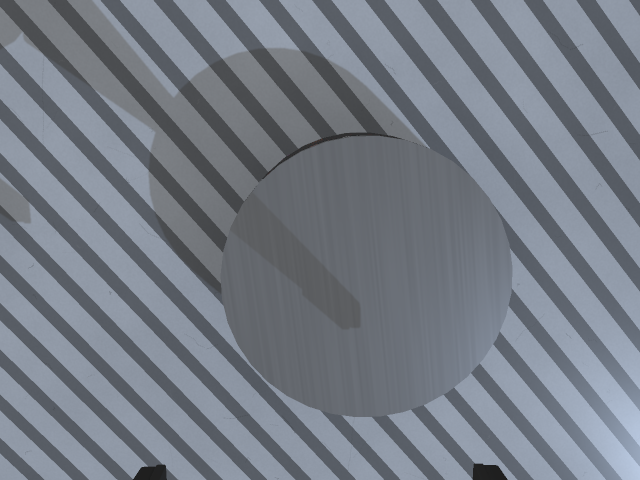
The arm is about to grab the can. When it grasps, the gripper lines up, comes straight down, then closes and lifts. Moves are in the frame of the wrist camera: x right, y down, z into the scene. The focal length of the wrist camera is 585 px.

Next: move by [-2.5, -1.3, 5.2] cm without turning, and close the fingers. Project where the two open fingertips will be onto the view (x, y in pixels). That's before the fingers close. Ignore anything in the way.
[131, 375] and [355, 374]

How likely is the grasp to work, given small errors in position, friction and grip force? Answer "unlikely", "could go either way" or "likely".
unlikely
